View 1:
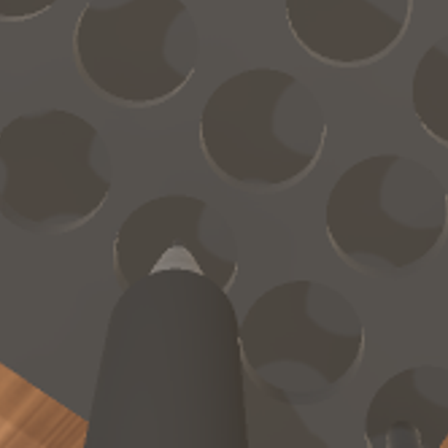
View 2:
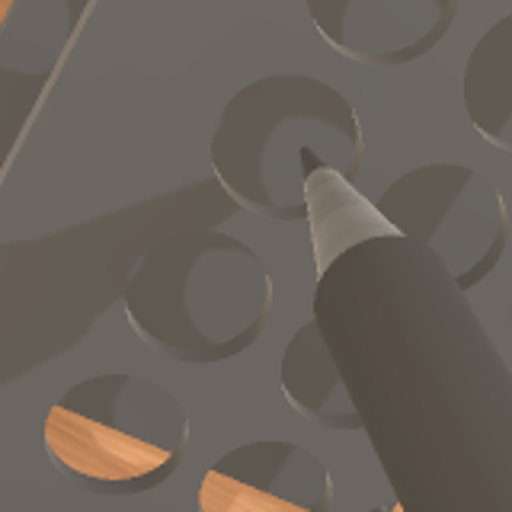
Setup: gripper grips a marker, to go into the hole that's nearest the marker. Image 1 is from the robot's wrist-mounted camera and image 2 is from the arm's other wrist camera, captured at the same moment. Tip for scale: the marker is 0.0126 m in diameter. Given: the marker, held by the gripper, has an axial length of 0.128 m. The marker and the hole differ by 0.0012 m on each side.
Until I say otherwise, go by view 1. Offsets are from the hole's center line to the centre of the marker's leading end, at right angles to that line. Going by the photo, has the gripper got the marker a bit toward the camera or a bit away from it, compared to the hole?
A bit toward the camera, 2 mm.
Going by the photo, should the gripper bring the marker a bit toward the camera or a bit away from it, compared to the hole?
A bit away from the camera, 2 mm.
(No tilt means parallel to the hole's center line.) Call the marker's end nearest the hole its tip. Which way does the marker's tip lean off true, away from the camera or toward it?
Away
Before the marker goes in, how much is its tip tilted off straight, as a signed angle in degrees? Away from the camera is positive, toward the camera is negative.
+4.7°
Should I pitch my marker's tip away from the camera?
No.
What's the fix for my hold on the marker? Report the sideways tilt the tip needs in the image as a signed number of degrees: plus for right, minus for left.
2.9°
